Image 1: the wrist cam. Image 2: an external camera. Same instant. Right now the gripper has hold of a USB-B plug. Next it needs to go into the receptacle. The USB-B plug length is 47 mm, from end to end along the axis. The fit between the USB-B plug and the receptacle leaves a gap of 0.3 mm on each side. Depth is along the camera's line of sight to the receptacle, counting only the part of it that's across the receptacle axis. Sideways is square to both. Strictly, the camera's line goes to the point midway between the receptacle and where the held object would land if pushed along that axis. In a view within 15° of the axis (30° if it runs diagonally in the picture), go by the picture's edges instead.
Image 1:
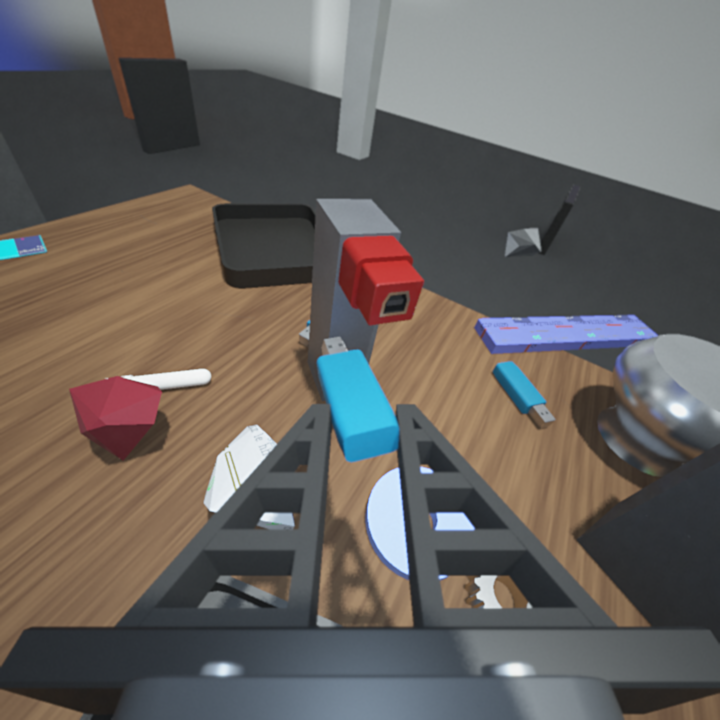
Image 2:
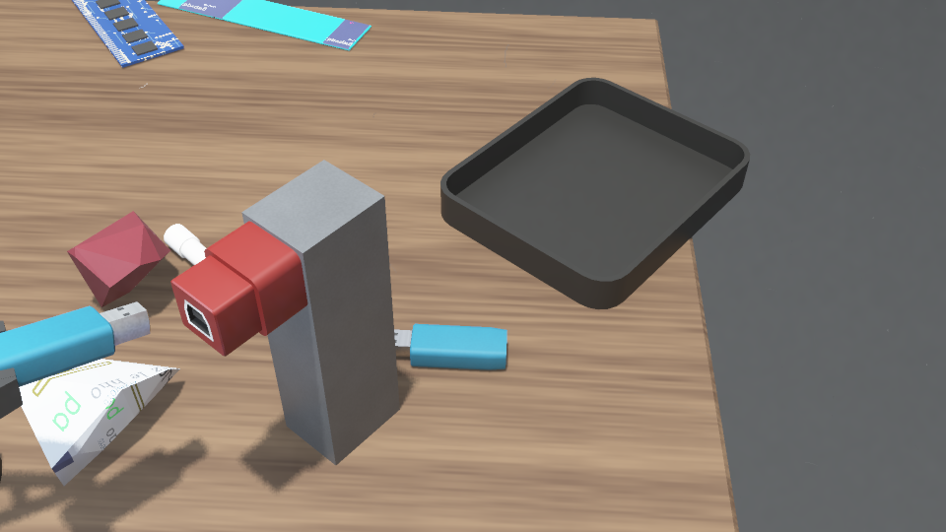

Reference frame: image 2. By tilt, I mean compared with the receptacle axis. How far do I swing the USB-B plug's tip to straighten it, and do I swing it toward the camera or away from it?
6°, toward the camera

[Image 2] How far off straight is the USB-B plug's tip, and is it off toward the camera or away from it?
6°, away from the camera

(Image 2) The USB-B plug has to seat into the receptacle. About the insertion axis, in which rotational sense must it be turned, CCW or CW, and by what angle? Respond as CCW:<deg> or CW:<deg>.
CW:7

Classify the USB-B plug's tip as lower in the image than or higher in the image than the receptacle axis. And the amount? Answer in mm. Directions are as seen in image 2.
9.0 mm higher

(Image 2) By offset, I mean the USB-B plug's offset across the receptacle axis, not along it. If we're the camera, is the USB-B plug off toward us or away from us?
away from us

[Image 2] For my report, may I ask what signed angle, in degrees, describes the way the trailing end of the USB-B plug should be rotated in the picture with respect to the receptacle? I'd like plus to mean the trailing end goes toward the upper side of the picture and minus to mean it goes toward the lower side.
-15°
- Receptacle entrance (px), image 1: (395, 303)
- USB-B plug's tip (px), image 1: (333, 346)
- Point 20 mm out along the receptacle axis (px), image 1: (422, 341)
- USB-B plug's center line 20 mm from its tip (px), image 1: (346, 379)
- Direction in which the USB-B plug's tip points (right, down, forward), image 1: [-0.26, -0.52, 0.81]
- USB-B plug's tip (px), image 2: (143, 316)
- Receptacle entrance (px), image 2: (197, 319)
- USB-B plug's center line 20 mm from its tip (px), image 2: (74, 338)
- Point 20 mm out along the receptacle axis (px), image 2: (134, 362)
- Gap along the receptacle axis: 3.8 mm
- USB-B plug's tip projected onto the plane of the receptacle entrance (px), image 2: (154, 309)
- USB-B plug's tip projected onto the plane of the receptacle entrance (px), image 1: (329, 339)
